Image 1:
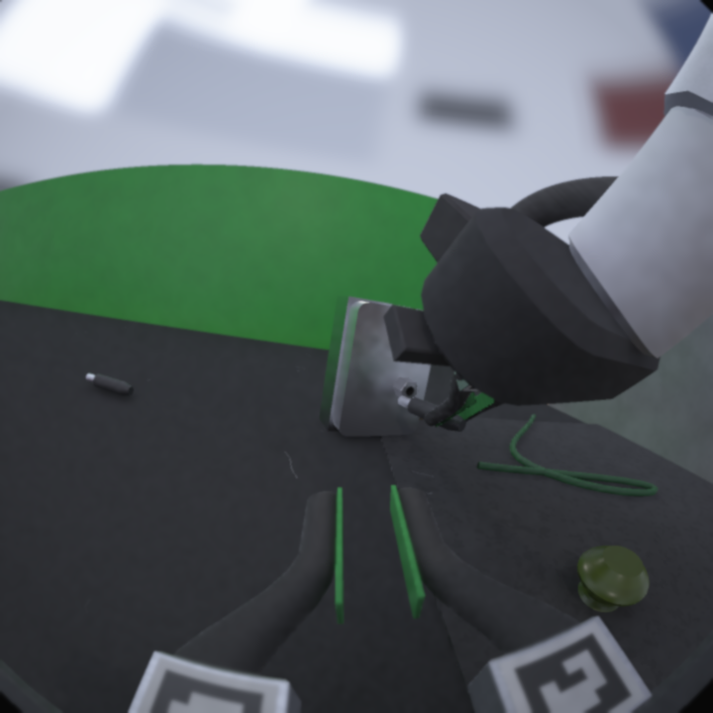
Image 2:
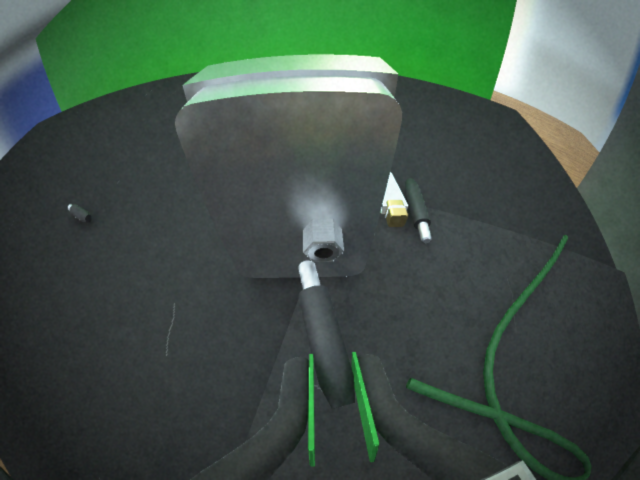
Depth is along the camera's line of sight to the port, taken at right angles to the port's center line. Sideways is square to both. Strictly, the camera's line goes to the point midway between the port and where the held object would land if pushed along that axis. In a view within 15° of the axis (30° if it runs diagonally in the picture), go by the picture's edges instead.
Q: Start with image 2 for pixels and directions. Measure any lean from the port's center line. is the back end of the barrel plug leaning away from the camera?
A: no

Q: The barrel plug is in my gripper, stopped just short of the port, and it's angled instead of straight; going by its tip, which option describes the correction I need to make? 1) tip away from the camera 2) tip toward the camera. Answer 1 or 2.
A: 2

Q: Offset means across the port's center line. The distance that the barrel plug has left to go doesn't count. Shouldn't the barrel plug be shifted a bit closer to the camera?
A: Yes

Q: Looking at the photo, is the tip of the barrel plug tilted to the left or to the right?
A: To the left.

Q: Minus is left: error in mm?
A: -5.7 mm
